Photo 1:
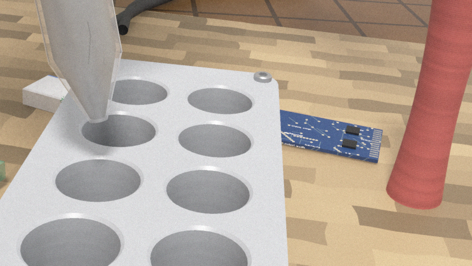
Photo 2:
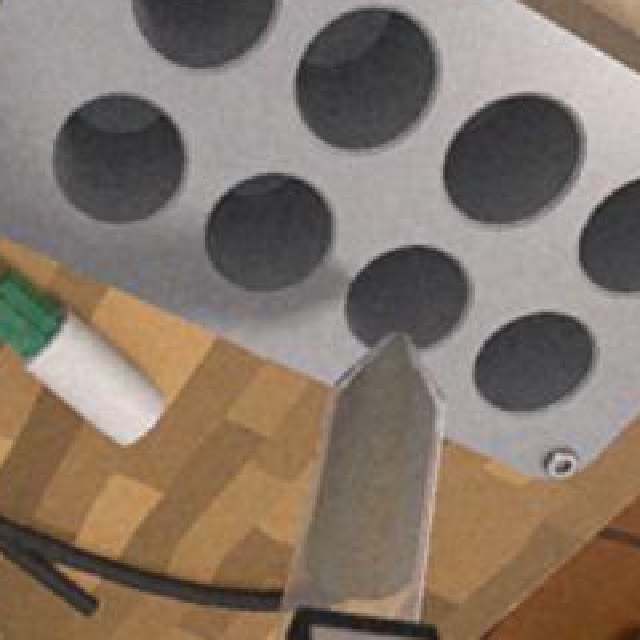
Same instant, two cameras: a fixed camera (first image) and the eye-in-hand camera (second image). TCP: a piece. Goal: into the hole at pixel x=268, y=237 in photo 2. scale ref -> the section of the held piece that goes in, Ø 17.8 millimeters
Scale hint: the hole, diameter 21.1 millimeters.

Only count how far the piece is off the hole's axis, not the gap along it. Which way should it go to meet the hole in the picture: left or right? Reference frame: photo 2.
Left
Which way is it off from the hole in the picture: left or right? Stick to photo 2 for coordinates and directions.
Right
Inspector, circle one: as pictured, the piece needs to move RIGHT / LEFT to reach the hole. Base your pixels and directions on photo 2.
Left
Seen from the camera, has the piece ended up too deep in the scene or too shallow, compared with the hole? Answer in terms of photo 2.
Too deep
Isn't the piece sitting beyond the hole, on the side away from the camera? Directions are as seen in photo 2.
Yes
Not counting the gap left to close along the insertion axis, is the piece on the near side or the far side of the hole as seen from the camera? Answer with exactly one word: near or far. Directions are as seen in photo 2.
far
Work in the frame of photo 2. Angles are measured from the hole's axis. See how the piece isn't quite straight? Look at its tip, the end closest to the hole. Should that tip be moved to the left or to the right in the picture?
Left
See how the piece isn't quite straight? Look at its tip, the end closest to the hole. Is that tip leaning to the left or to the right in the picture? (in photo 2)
Right
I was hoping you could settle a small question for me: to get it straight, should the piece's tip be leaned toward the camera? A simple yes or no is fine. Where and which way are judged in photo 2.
No
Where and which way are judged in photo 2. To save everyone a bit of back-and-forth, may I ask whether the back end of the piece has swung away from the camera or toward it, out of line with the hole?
Away
